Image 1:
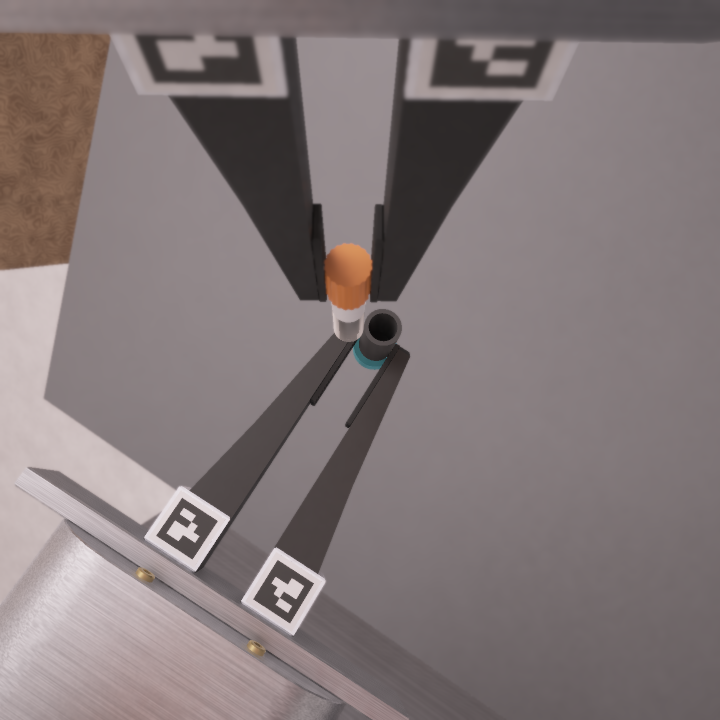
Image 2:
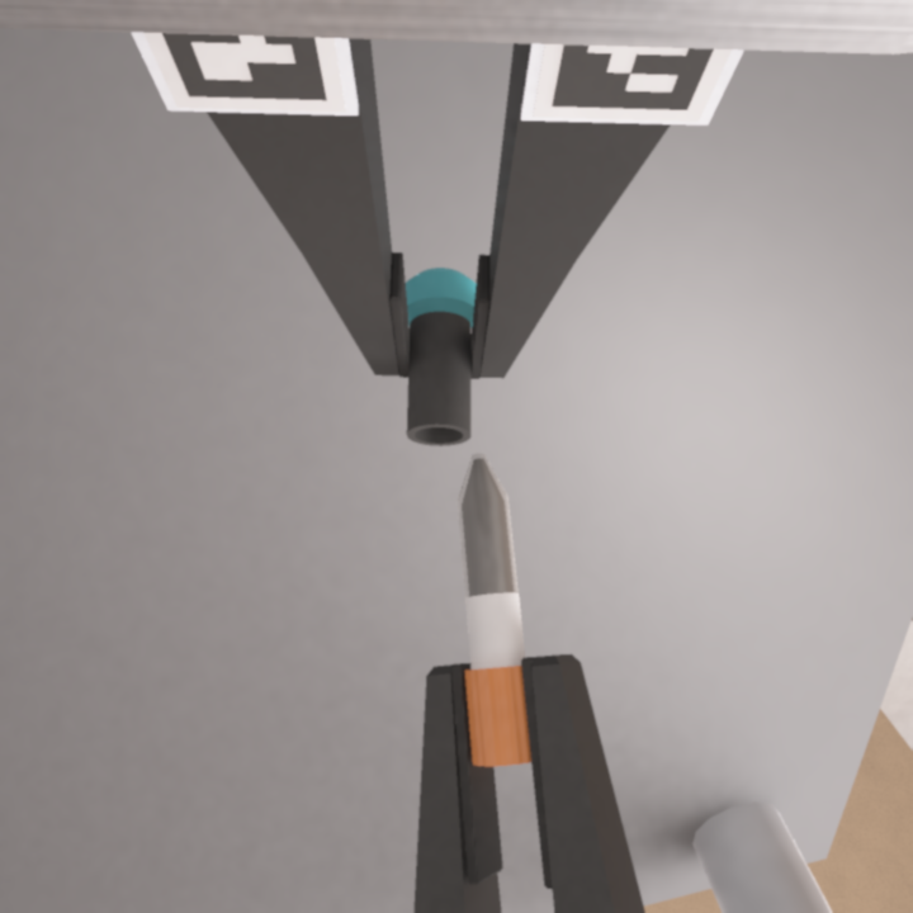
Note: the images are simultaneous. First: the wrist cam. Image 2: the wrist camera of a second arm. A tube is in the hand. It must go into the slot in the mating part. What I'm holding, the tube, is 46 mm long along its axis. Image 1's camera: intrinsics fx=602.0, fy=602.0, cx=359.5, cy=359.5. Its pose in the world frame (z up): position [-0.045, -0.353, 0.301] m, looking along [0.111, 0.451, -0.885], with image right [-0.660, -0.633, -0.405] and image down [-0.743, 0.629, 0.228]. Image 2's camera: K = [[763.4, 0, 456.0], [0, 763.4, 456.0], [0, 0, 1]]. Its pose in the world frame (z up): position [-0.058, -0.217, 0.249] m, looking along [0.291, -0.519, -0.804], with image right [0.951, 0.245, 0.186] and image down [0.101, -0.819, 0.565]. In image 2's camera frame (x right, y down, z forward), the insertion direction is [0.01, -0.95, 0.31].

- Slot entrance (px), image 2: [438, 435]
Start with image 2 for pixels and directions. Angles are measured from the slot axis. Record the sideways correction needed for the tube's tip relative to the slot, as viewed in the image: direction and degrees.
Right, 5°
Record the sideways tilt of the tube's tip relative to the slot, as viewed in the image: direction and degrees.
Left, 5°
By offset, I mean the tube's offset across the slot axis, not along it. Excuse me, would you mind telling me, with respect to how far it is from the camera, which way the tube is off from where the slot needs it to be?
Too near the camera
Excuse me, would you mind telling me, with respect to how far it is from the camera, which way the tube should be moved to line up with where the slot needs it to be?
Farther from the camera
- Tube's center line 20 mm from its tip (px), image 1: [348, 310]
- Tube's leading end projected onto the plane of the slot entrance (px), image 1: [347, 342]
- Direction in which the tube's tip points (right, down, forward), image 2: [-0.08, -0.96, 0.27]
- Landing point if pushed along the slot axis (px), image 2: [478, 416]
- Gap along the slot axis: 6.6 mm
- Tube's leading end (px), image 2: [478, 454]
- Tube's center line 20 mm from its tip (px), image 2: [490, 580]
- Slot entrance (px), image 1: [383, 327]
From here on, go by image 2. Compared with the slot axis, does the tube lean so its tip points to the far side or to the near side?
Near side
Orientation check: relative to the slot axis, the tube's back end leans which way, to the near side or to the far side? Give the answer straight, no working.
Far side
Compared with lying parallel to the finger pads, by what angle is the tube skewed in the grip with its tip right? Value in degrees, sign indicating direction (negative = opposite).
0
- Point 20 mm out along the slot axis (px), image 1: [391, 306]
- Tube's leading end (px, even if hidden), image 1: [348, 336]
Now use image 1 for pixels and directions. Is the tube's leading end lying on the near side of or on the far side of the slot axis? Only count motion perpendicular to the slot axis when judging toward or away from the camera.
Near side
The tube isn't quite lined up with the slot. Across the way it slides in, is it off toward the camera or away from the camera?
toward
